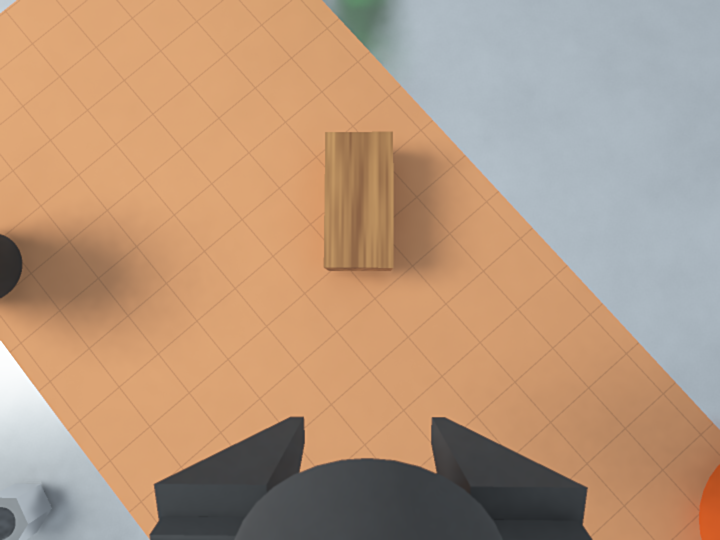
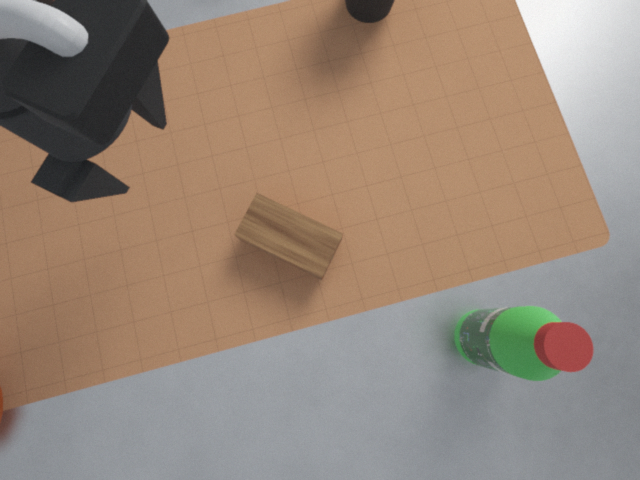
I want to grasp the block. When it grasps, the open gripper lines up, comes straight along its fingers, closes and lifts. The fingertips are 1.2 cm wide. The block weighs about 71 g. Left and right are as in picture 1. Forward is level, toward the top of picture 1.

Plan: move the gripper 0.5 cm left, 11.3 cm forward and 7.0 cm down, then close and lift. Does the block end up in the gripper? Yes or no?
No
